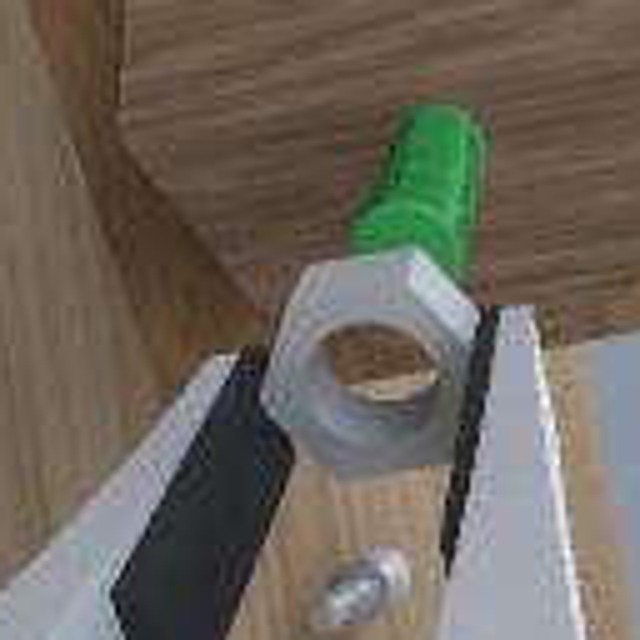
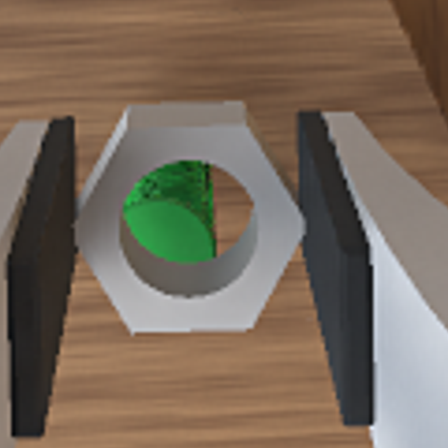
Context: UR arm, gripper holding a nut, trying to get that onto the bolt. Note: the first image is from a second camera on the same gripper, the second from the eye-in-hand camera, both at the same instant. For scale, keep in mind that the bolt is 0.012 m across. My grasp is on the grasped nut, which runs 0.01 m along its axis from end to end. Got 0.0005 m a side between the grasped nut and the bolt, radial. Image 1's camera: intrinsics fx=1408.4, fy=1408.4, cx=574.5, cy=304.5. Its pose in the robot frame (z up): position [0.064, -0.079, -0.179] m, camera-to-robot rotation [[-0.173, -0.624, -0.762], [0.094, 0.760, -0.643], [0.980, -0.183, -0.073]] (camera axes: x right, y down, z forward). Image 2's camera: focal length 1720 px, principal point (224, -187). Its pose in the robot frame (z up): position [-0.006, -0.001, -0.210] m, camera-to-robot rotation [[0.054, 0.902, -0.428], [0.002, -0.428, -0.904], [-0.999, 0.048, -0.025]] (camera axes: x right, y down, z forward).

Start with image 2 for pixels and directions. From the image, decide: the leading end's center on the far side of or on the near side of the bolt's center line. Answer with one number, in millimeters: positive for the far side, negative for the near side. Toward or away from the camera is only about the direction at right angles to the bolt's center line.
-7.1
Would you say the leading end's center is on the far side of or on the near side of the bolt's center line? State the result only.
near side
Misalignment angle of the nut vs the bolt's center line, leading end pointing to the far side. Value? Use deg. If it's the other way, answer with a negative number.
0
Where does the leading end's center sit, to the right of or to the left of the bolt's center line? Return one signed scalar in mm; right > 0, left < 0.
2.9
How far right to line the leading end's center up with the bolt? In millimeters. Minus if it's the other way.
-2.9
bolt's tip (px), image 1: (404, 256)
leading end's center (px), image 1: (384, 342)
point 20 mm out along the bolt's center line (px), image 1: (379, 332)
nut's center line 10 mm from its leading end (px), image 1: (371, 384)
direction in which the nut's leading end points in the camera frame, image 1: [0.00, -0.37, 0.93]
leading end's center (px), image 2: (188, 198)
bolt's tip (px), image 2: (158, 254)
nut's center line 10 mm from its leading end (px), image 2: (188, 228)
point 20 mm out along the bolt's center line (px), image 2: (156, 323)
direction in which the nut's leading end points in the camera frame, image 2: [-0.03, -0.05, 1.00]
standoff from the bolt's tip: 4.9 mm
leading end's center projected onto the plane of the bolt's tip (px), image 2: (187, 185)
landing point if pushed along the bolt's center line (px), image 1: (390, 324)
